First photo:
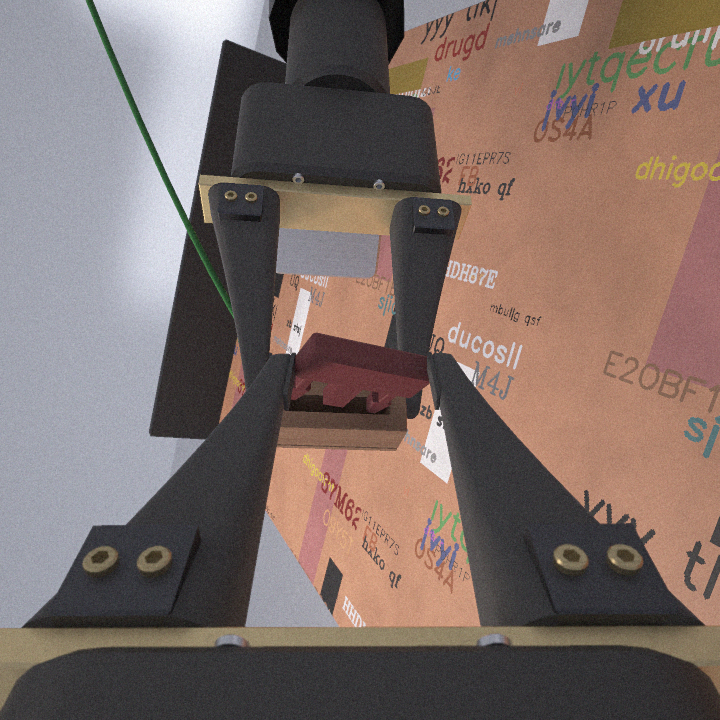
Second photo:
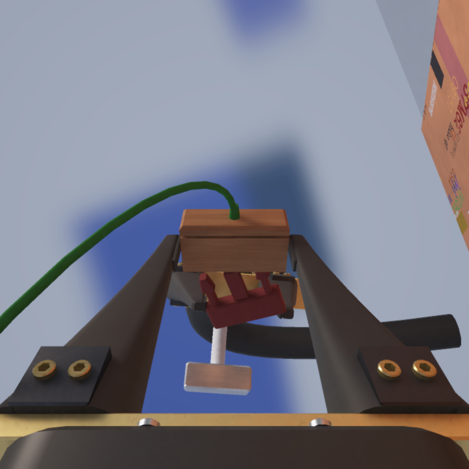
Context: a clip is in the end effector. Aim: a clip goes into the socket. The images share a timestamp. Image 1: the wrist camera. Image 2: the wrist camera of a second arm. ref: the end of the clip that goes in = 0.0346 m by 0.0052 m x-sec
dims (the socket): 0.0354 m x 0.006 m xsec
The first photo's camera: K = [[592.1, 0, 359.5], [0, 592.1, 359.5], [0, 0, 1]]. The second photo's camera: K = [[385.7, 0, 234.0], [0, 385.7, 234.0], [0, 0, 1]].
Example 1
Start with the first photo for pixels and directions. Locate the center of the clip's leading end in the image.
(332,398)
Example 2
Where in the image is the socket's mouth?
(337,404)
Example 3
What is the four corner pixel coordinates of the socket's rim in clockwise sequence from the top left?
(284,393), (390,398), (390,414), (283,410)
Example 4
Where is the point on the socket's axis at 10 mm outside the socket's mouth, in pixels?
(340,392)
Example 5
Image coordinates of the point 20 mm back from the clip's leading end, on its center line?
(358,374)
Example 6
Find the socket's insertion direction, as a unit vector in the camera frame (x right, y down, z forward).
[-0.11, 0.43, 0.90]
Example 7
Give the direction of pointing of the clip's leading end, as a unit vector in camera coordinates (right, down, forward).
[-0.42, 0.42, 0.80]
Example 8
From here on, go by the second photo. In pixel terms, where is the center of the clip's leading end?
(230,269)
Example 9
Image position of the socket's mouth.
(234,261)
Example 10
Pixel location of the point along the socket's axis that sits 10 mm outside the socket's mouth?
(234,277)
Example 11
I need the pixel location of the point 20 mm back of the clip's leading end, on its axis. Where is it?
(242,299)
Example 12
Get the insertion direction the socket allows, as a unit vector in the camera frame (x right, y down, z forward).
[0.00, -0.83, -0.55]
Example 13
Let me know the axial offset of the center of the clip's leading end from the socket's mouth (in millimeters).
5.1
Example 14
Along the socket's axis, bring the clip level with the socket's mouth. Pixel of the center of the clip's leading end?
(230,260)
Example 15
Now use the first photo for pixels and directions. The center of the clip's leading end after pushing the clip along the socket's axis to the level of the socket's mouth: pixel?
(331,404)
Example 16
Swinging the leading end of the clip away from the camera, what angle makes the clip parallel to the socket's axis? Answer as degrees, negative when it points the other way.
5
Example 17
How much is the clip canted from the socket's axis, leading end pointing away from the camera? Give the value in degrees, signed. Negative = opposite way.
-5
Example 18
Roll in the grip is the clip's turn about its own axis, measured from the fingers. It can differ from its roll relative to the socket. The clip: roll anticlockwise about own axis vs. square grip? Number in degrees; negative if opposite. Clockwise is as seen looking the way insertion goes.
1
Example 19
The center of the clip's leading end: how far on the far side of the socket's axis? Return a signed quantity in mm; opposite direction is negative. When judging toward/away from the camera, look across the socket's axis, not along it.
-0.5
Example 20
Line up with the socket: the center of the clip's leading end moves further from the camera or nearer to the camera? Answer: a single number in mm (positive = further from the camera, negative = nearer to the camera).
0.5
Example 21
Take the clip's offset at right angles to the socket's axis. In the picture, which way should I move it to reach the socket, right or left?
right
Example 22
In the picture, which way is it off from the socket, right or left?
left
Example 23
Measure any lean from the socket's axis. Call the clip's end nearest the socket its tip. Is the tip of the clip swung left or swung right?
It's swung left.
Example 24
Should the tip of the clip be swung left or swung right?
It should be swung right.
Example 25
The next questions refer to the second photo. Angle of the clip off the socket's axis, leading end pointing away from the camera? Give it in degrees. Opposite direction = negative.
2
